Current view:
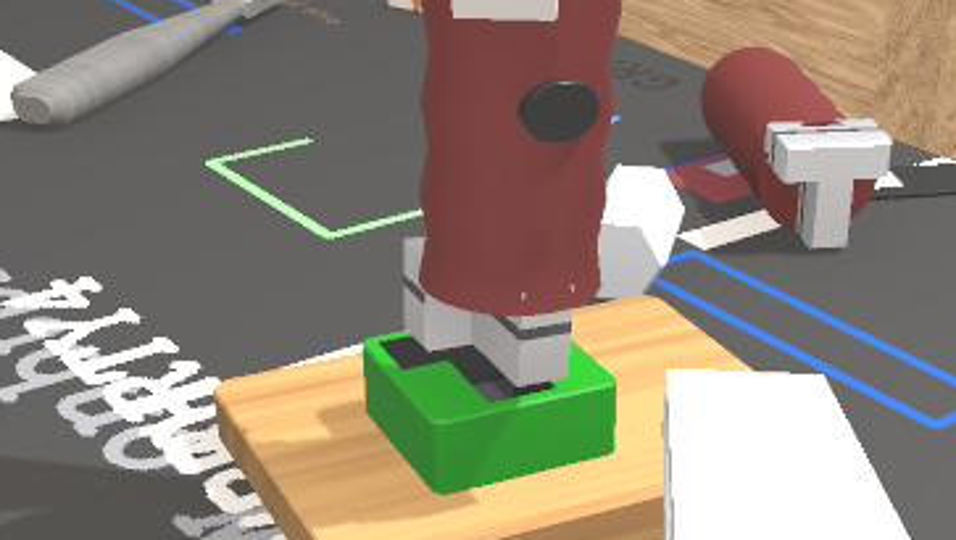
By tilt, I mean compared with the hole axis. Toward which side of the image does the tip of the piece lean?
Left

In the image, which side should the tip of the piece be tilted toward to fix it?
Right

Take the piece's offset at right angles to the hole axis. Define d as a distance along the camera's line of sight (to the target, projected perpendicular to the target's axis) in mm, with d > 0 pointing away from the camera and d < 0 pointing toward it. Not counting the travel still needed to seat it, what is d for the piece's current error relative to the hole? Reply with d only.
-12

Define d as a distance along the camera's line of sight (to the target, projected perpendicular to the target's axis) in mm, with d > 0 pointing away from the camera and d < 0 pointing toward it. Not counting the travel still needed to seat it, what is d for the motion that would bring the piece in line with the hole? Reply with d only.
12

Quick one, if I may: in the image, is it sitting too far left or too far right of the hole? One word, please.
right

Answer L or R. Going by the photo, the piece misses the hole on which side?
R

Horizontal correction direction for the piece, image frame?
left
